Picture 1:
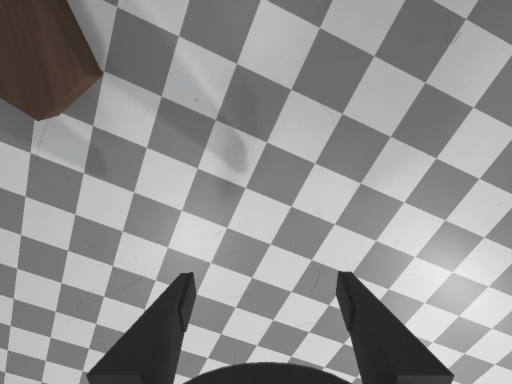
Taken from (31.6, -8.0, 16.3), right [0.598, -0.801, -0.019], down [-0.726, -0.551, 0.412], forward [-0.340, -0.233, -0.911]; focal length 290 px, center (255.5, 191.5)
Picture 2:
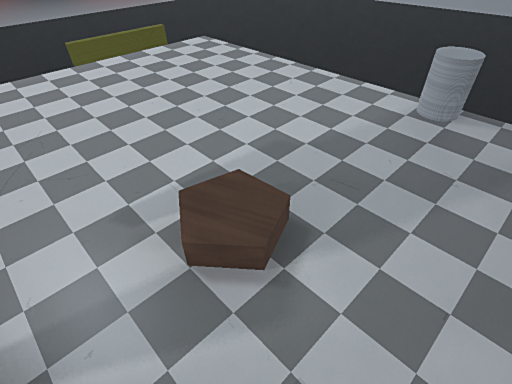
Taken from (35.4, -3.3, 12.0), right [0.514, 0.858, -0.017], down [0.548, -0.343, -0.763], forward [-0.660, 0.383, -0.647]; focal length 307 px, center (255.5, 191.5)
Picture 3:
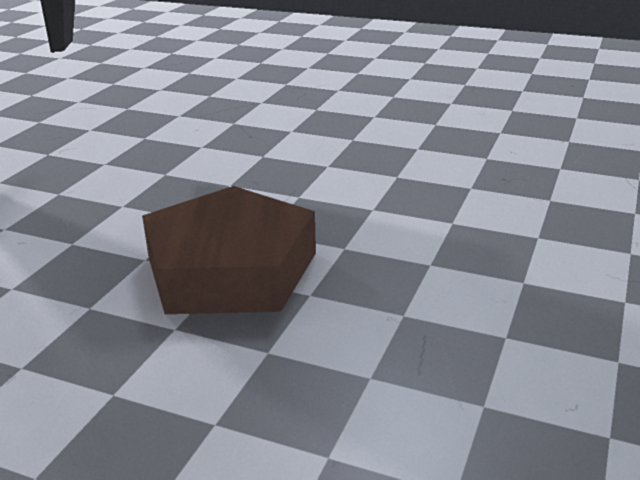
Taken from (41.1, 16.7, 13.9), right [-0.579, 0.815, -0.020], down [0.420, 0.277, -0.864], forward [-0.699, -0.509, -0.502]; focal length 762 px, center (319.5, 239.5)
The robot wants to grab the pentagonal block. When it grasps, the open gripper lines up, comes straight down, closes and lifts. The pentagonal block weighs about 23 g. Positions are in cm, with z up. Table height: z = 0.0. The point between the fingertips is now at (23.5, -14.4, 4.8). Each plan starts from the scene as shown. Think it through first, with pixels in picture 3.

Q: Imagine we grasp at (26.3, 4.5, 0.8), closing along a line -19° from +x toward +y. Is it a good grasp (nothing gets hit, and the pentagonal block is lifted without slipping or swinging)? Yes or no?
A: Open fingertips: (174, 342) and (374, 260)
Their height above the table: 0.8 cm
Way in: clear.
The fingers overlap it by 0.9 cm from their tips.
They meet a corner or a slope.
That's too steep for friction to hold.
Answer: No

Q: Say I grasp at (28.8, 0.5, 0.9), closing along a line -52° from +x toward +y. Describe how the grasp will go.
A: Open fingertips: (10, 298) and (246, 288)
Their height above the table: 0.9 cm
Way in: a finger hits the pentagonal block at (246, 267).
Answer: A finger hits the pentagonal block on the way in.
